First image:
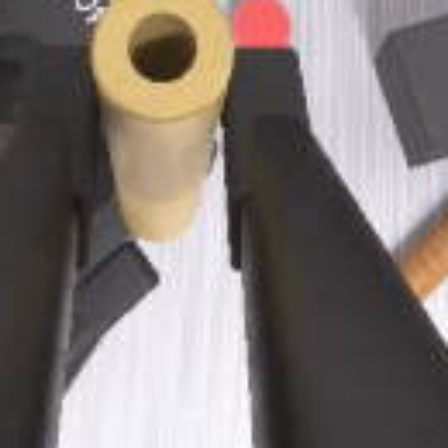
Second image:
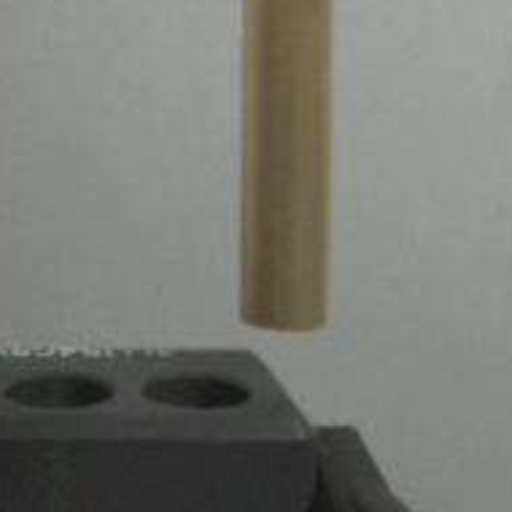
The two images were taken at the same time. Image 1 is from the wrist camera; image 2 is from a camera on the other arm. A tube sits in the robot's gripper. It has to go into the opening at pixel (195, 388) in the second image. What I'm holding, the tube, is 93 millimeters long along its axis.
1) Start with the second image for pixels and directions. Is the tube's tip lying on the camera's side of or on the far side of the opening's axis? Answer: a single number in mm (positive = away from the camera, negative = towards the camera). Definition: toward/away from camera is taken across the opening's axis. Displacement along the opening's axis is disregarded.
9
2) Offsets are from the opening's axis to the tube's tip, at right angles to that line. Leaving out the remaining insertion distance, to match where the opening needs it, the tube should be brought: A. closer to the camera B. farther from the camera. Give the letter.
A
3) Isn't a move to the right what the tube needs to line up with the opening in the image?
No
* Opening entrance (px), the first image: x=73, y=165
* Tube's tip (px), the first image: x=159, y=199
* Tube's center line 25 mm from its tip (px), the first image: x=160, y=173
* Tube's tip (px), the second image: x=284, y=320
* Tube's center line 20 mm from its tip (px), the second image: x=285, y=170
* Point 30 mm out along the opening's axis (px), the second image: x=197, y=151
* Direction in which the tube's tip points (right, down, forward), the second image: [0.00, 1.00, 0.04]
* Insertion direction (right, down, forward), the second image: [0.00, 1.00, 0.04]
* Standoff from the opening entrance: 7 mm
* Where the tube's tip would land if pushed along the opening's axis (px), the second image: x=283, y=372
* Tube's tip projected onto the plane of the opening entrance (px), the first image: x=159, y=205
